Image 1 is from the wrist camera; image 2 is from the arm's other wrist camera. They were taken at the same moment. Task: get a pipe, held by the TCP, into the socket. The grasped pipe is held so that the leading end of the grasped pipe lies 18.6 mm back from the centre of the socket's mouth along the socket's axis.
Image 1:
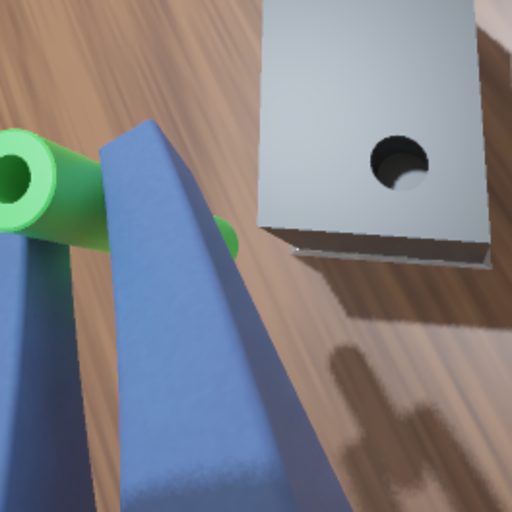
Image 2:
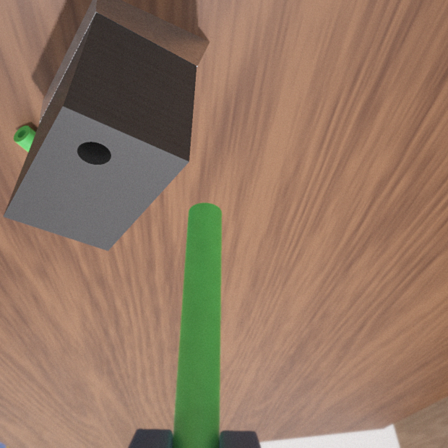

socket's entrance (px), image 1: (399, 162)
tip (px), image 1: (211, 244)
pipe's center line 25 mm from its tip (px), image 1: (161, 228)
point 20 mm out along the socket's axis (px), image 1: (390, 138)
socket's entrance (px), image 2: (94, 153)
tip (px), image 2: (205, 213)
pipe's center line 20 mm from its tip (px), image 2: (202, 290)
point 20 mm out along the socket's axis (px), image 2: (77, 215)
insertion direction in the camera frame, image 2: [0.01, -0.75, 0.67]
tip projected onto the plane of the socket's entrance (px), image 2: (207, 155)
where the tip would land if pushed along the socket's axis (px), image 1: (239, 254)

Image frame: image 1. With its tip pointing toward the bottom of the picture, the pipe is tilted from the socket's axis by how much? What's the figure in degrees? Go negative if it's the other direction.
-1

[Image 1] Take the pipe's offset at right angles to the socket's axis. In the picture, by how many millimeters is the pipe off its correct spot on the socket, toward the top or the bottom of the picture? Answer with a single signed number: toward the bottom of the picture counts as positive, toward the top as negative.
+13.1 mm

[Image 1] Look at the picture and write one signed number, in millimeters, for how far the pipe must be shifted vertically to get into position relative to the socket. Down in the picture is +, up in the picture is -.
-13.1 mm
